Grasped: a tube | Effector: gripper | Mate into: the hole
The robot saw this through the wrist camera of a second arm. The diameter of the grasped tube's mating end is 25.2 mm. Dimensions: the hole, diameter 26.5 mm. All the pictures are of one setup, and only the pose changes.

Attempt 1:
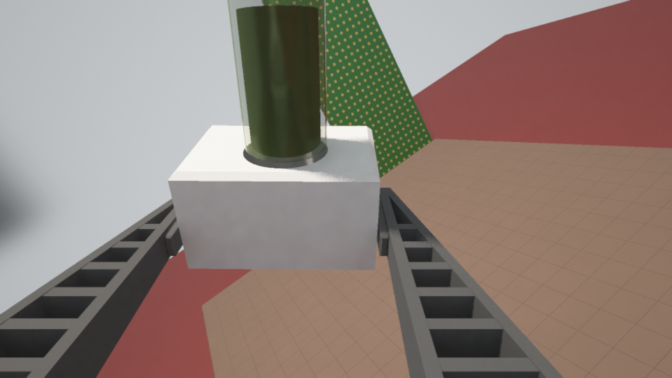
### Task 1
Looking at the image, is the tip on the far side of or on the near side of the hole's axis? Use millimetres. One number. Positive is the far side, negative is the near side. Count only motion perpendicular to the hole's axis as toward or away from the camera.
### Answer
-0.4

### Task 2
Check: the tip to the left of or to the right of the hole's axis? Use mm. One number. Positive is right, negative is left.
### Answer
+0.3

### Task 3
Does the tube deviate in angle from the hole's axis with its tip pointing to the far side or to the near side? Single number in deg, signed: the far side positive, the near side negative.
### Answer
0

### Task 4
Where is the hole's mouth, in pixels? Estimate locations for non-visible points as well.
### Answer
(285, 149)

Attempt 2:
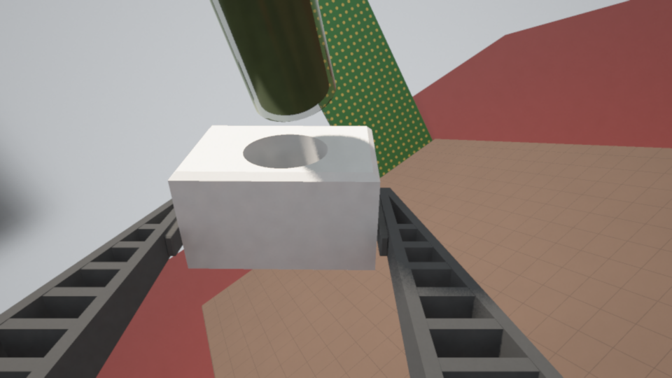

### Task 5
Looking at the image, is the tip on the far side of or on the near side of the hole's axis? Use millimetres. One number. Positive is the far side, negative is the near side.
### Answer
+3.1

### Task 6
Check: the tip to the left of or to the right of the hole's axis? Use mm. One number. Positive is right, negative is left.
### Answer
+3.9

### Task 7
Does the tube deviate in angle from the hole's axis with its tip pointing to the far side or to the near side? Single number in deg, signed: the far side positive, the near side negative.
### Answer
+20

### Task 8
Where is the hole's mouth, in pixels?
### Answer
(285, 149)
